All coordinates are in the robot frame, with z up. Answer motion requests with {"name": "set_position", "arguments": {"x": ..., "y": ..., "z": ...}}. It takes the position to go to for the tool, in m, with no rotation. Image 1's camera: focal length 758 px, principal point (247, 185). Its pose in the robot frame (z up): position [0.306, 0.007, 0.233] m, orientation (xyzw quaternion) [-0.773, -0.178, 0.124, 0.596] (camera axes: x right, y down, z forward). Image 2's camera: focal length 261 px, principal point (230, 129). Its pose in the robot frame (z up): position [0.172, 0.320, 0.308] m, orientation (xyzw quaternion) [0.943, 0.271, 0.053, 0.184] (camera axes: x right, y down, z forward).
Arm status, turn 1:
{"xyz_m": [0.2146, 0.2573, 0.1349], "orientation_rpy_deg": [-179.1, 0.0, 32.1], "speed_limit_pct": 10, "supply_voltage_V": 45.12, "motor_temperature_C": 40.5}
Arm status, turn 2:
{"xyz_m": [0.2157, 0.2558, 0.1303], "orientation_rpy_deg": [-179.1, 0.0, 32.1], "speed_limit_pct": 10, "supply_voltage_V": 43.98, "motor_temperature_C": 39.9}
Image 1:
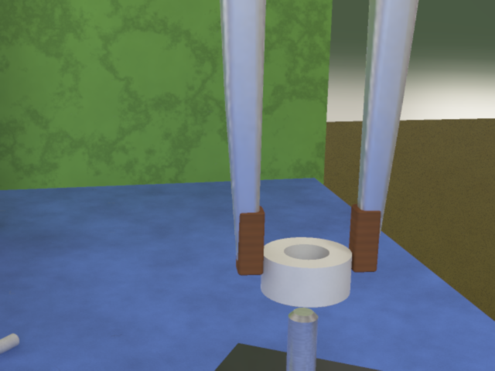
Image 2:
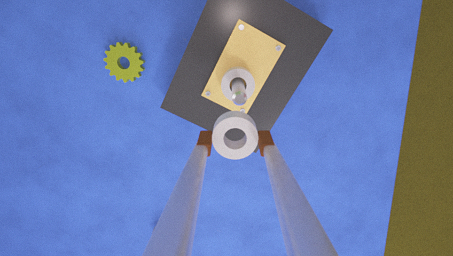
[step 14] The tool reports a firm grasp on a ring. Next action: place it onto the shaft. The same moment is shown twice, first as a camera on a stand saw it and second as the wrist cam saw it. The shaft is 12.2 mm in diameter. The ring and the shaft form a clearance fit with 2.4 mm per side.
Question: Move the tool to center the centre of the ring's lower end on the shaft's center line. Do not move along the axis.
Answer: {"name": "set_position", "arguments": {"x": 0.2083, "y": 0.2752, "z": 0.1303}}

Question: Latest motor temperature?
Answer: 39.9 C

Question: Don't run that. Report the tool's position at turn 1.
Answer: [0.2146, 0.2573, 0.1349]

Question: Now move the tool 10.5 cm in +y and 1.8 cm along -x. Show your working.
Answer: Now at [0.2157, 0.2558, 0.1303]
Move by [-0.0180, 0.1050, 0.0000]
x: 0.2157 - 0.0180 = 0.1977
y: 0.2558 + 0.1050 = 0.3608
z: 0.1303 + 0.0000 = 0.1303
=> {"name": "set_position", "arguments": {"x": 0.1977, "y": 0.3608, "z": 0.1303}}
